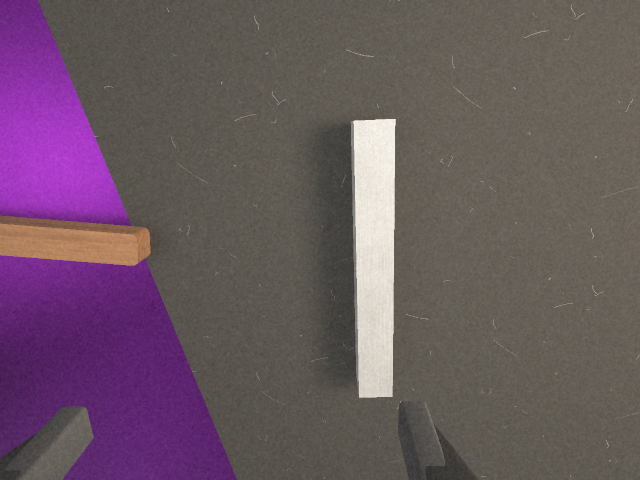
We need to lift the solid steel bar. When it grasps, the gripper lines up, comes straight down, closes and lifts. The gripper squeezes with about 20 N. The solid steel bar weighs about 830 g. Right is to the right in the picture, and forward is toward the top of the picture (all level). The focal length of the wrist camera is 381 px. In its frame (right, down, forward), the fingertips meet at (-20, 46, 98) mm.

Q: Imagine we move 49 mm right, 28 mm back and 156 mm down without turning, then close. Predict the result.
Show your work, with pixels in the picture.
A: Open fingertips: (309, 285) and (428, 282)
Their height above the table: 5 mm
Way in: clear.
The fingers overlap it by 22 mm from their tips.
Width at the pads: 21 mm
Once gripped, the pads press on it head-on.
Weight: about 830 g
Center of mass: (372, 265), 16 mm horizontally from the middle of where it's gripped
The pads can hold that.
Answer: It's held firmly, and lifts cleanly.
